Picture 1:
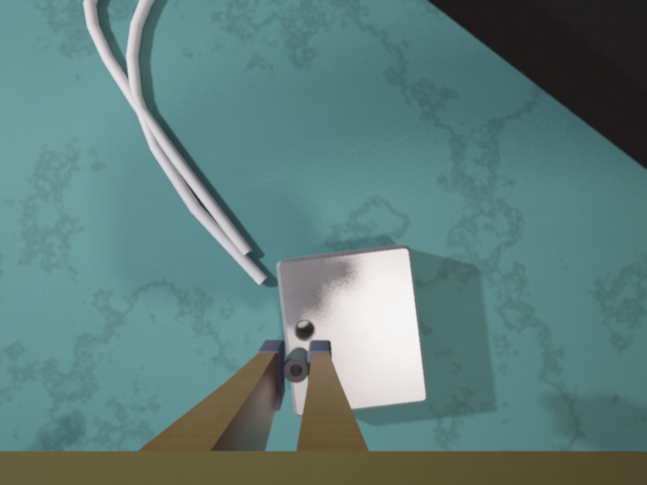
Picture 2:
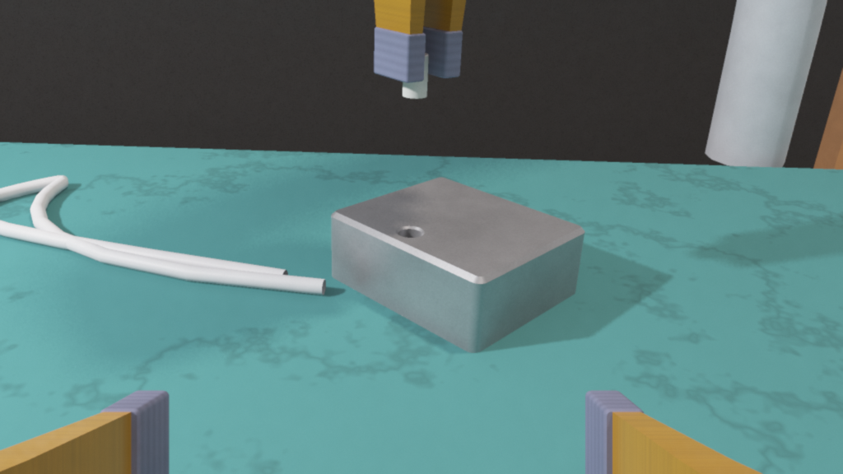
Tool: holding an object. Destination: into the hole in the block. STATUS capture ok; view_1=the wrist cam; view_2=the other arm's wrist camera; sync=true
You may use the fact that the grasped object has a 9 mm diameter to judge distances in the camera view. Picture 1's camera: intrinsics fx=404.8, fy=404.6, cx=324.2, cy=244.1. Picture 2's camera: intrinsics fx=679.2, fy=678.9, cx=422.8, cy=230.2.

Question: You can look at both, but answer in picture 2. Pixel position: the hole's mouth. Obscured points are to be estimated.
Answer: (410, 231)
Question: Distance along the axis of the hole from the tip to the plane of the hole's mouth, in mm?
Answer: 54.8 mm
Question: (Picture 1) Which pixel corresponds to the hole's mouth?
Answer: (305, 330)
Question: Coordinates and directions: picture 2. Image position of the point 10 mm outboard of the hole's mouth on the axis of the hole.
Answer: (411, 208)
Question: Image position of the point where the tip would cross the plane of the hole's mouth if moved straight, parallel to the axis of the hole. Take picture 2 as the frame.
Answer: (409, 231)
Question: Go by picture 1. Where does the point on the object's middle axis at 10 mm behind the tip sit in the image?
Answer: (296, 366)
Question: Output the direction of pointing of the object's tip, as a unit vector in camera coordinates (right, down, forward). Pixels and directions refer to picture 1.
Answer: [0.00, 0.00, 1.00]
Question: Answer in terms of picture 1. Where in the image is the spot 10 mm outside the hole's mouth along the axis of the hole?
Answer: (304, 334)
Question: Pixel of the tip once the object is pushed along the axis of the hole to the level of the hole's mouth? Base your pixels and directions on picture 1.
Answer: (305, 329)
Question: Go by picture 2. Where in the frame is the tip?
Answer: (414, 95)
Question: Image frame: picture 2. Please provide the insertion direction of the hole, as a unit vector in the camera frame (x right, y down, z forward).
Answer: [-0.04, 0.91, 0.41]
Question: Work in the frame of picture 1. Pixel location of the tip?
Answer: (298, 358)
